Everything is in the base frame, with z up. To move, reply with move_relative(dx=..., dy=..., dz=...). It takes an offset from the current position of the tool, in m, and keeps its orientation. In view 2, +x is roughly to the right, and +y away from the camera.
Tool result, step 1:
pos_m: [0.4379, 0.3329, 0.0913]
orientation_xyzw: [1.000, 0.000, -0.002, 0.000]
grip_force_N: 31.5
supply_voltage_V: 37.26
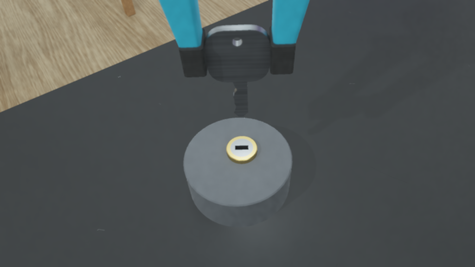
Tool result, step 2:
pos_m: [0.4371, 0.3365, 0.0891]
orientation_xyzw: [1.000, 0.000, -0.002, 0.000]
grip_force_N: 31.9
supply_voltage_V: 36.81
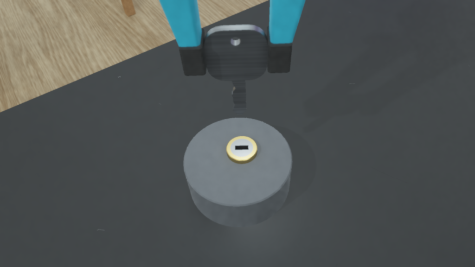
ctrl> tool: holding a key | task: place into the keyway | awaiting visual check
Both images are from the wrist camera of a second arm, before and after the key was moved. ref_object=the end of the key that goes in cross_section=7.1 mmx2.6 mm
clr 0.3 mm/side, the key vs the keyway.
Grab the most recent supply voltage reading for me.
36.81 V
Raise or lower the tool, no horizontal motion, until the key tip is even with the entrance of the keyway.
move_relative(dx=0.0000, dy=0.0000, dz=-0.0288)
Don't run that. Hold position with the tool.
move_relative(dx=0.0000, dy=0.0000, dz=0.0000)
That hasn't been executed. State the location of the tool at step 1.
[0.4379, 0.3329, 0.0913]
